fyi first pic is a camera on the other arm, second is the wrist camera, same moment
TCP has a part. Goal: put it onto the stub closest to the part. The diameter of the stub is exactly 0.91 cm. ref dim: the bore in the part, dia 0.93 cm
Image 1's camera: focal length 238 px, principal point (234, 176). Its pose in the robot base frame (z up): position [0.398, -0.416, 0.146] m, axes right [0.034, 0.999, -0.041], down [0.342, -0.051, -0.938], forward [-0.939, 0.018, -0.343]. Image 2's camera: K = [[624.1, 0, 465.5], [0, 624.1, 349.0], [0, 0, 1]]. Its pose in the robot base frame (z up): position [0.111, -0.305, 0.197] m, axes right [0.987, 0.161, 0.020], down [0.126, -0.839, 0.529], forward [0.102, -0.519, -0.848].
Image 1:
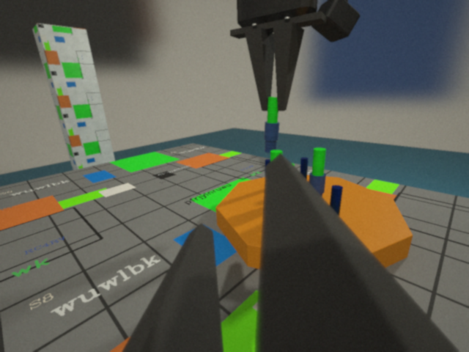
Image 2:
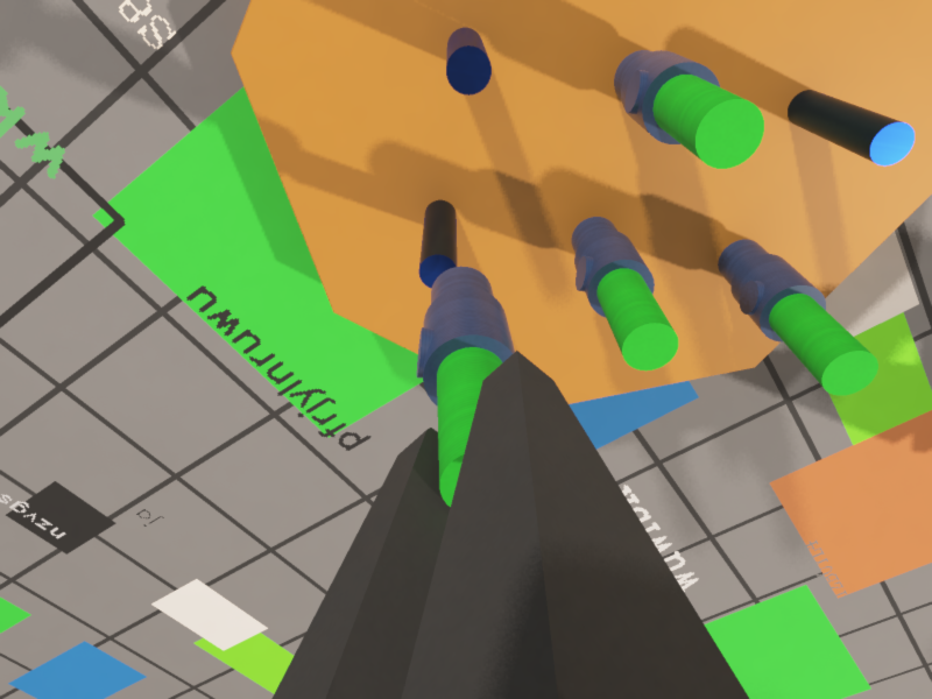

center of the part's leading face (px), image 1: (270, 151)
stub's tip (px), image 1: (268, 160)
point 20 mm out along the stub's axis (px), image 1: (268, 144)
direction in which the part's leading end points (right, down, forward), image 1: [-0.01, 0.93, 0.37]
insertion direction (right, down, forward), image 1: [0.04, 0.94, 0.34]
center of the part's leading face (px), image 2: (461, 294)
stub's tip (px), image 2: (438, 272)
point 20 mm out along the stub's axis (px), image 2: (436, 313)
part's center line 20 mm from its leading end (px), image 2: (466, 337)
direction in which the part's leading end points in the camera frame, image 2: [-0.06, -0.49, 0.87]
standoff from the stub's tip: 11.9 mm
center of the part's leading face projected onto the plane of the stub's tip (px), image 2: (460, 271)
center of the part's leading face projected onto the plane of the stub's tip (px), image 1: (270, 161)
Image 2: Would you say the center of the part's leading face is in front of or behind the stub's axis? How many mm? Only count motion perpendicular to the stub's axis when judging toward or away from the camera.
0.2 mm in front
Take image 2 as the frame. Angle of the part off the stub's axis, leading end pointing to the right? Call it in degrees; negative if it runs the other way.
-2
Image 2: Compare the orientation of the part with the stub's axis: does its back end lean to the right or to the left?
right
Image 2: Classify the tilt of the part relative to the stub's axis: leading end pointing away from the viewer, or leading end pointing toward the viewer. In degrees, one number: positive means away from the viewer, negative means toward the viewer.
3
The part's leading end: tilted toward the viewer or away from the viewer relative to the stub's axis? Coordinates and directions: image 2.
away
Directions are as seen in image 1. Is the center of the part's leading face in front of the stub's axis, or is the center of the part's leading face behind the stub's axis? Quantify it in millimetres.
5.0 mm in front
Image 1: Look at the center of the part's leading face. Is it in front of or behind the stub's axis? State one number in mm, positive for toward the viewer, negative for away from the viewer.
5.0
